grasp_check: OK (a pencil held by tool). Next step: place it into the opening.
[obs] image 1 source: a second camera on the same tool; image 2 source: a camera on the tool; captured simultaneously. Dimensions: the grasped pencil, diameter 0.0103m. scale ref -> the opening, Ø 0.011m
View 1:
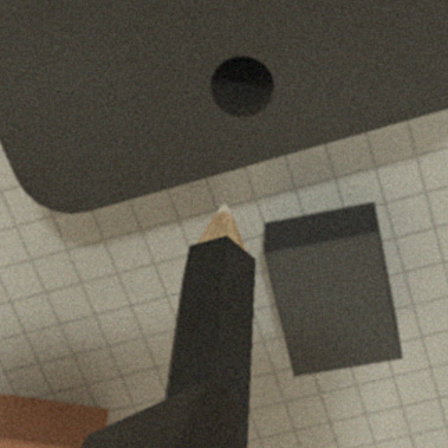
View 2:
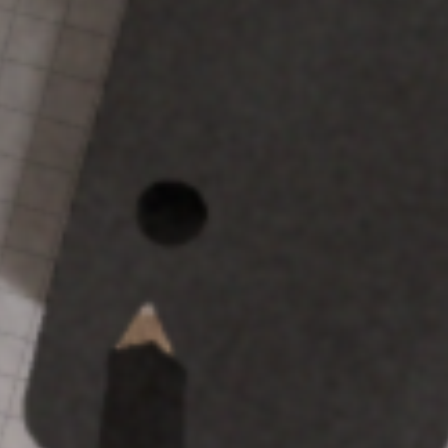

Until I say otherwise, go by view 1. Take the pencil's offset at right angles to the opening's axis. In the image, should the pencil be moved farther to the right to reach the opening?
Yes
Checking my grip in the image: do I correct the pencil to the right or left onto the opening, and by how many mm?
Right, 1.0 mm
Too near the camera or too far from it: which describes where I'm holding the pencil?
Too far from it.
